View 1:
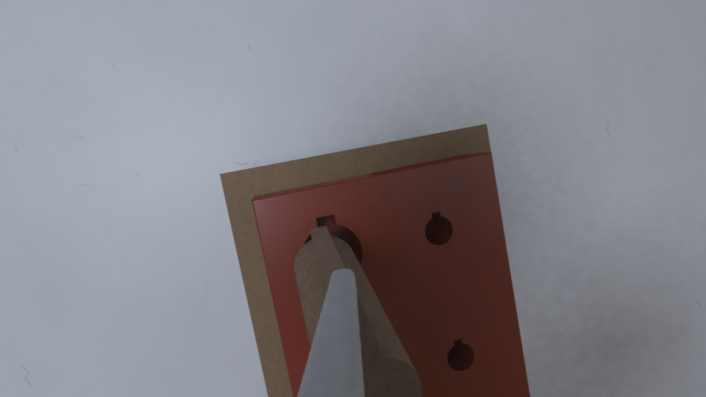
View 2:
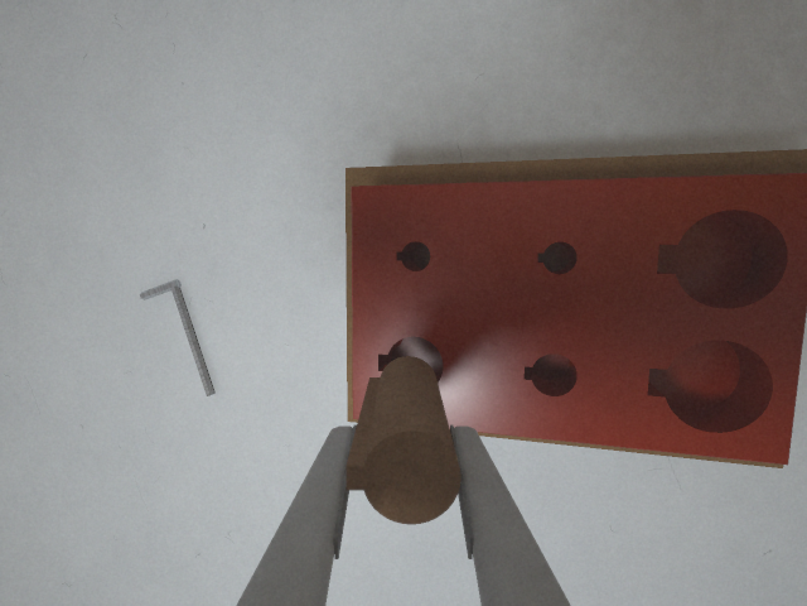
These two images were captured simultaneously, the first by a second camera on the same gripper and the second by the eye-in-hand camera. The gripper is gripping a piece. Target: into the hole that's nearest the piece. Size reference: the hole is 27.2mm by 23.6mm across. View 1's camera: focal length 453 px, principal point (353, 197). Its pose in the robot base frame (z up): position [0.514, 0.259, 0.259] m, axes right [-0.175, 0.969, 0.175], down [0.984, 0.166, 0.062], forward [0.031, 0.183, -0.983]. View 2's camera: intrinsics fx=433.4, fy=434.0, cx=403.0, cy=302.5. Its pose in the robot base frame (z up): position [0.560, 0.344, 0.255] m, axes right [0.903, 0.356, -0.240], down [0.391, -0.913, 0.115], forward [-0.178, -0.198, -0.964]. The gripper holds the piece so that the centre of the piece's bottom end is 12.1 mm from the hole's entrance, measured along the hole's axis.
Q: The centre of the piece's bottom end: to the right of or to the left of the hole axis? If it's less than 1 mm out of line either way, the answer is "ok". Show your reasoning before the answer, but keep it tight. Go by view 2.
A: Tip at (408, 384), hole at (414, 365)
Gap along the axis ≈ 12.1 mm
Pushed straight in, it lands at (415, 375)
Its miss has a component of 0.6 px to the right
Scale that way ≈ 2.4 px/mm
Offset = 0.6 / 2.4 = 0.2 mm
Answer: ok
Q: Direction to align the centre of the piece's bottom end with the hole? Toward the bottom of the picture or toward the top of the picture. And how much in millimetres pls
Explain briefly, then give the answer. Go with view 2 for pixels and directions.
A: Tip at (408, 384), hole at (414, 365)
Gap along the axis ≈ 12.1 mm
Pushed straight in, it lands at (415, 375)
Its miss has a component of 10.6 px toward the bottom of the picture
Scale that way ≈ 2.39 px/mm
Offset = 10.6 / 2.39 = 4.4 mm
Answer: up, 4.4 mm
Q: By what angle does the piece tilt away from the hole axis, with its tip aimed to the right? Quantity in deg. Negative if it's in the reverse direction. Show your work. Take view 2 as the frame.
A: Tip at (408, 384)
50 mm back along its center line: (410, 442)
If it were straight, that would be at (365, 439)
The difference has a component of 43.4 px to the right
At about 3.61 px/mm, that's 43.4 / 3.61 = 12.0 mm
Its rear end leans asin(12.0 / 50) = 14° that way, so its tip points to the left
Answer: -14
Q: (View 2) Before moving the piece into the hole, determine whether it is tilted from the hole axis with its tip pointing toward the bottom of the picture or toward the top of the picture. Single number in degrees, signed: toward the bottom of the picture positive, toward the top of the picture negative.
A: 0
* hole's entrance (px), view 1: (332, 254)
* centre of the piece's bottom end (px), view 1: (325, 264)
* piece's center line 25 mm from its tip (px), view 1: (337, 299)
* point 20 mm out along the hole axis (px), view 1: (340, 265)
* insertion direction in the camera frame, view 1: [-0.17, -0.06, 0.98]
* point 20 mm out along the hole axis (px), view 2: (402, 379)
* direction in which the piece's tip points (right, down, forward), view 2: [0.00, -0.12, 0.99]
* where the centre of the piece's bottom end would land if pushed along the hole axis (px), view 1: (321, 258)
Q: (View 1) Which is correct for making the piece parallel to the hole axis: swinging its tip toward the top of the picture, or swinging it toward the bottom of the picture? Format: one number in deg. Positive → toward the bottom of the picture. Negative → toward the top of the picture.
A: 14
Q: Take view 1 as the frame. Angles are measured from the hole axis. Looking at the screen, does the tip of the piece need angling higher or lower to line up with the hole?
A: Lower
